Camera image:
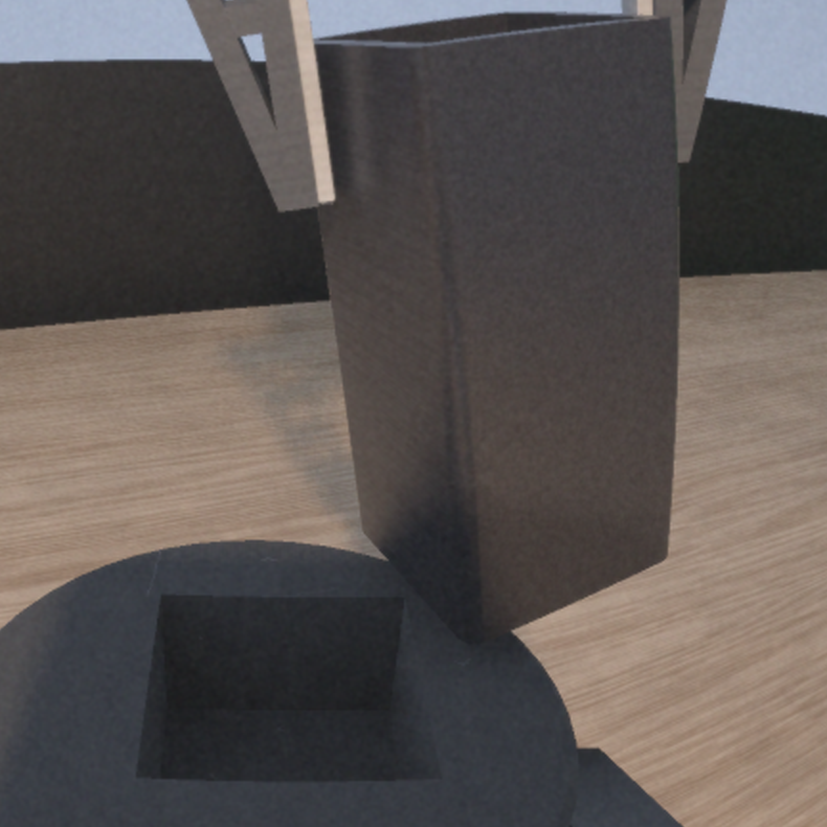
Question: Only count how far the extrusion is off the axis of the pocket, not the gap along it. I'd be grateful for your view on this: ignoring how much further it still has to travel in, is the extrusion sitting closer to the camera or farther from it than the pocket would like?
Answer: farther
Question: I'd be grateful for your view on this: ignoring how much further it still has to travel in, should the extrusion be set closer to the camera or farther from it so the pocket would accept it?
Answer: closer
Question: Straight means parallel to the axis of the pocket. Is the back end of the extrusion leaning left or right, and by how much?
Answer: Left, 10.3°
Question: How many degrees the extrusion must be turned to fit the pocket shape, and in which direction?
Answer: 19.6° clockwise
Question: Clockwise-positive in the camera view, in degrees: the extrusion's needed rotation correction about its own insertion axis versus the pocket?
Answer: 19.6°
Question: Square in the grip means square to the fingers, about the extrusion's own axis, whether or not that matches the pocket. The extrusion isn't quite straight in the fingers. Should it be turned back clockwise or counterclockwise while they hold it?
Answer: It should be turned back clockwise, 19.6 degrees.
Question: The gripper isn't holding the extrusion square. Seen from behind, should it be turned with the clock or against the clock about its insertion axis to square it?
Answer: It should be turned with the clock.
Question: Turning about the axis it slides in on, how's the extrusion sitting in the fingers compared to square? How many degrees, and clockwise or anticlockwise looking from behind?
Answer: 19.6 degrees anticlockwise
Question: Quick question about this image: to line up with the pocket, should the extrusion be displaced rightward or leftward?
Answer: It should be displaced leftward.
